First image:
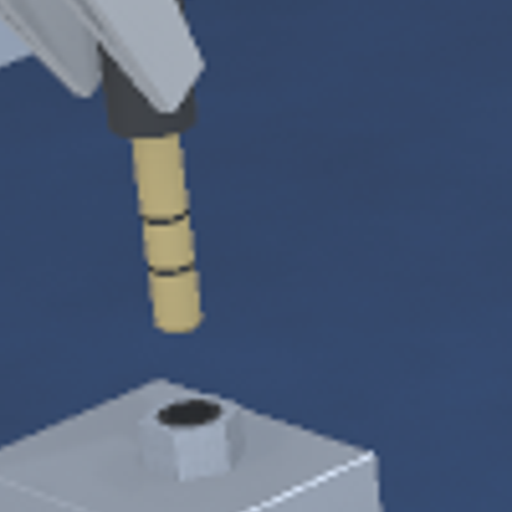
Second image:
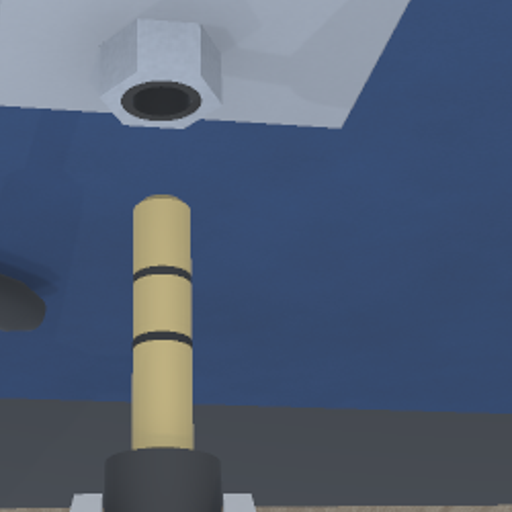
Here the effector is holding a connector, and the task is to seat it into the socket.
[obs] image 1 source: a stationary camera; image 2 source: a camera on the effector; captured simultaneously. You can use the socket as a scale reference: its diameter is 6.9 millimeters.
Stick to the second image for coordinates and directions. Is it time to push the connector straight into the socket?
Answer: Yes. It's lined up and straight, so slide it straight in.

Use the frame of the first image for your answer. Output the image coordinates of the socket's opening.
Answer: [190, 413]

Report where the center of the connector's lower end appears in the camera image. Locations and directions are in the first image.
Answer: [179, 327]

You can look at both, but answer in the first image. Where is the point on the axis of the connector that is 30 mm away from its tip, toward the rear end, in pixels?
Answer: [153, 123]

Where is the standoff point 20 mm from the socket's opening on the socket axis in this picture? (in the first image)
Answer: [173, 280]

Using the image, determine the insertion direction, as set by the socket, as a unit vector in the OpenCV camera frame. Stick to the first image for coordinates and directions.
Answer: [0.05, 0.88, 0.46]

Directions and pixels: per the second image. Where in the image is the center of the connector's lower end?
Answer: [161, 203]

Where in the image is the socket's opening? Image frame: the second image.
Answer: [161, 101]

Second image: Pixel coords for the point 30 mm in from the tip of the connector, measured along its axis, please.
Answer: [162, 464]

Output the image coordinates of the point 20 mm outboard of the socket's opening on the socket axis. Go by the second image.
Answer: [162, 259]

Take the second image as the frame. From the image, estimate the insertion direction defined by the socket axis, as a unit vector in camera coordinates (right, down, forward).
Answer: [0.00, -0.91, 0.42]

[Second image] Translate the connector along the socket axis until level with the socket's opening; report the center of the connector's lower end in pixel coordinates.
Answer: [161, 101]

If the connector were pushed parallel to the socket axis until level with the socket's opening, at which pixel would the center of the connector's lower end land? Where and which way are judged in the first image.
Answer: [190, 413]

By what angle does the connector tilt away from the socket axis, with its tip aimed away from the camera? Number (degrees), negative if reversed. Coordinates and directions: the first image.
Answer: 0
